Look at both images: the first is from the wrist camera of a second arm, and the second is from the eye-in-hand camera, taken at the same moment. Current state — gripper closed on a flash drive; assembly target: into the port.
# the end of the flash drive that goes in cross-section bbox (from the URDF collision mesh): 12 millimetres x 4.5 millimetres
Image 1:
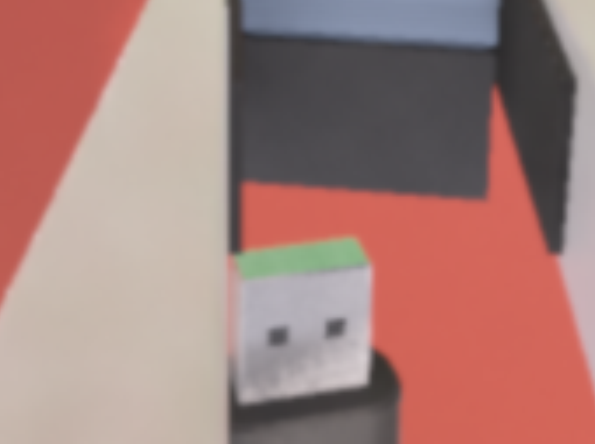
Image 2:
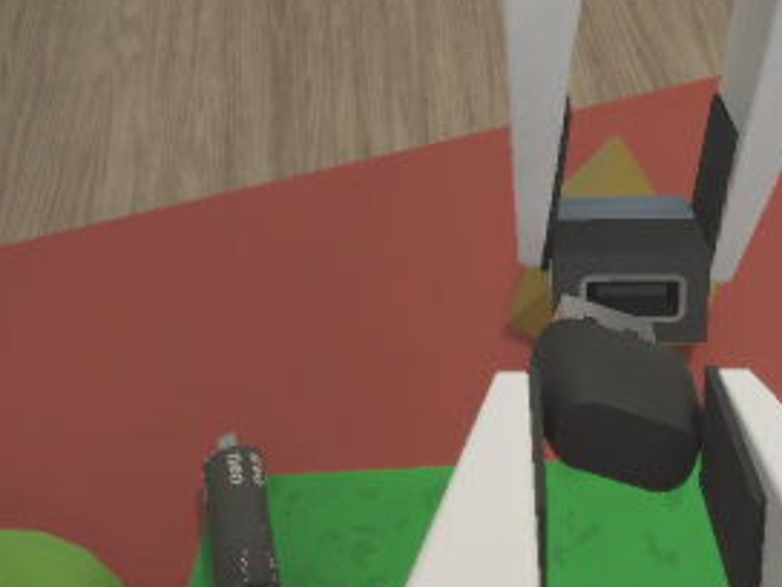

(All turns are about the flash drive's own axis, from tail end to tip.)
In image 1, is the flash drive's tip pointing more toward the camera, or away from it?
Toward
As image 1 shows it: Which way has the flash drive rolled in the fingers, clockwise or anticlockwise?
Anticlockwise
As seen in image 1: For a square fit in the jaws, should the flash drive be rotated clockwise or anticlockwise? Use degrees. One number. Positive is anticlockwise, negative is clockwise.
-20
